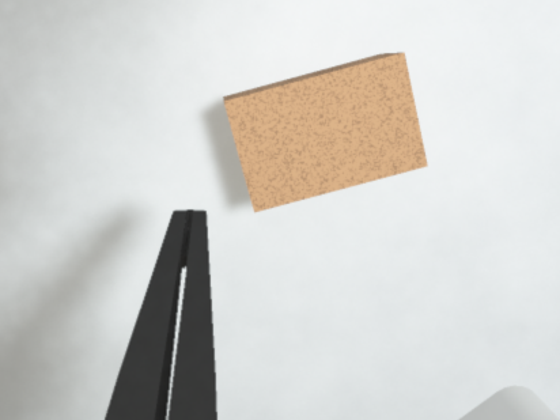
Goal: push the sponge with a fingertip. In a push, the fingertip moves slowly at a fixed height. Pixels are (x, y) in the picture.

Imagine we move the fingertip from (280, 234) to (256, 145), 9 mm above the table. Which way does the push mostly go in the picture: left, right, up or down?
up

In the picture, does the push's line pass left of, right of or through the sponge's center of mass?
Left of it

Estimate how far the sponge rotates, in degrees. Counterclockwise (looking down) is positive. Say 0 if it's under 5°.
-26
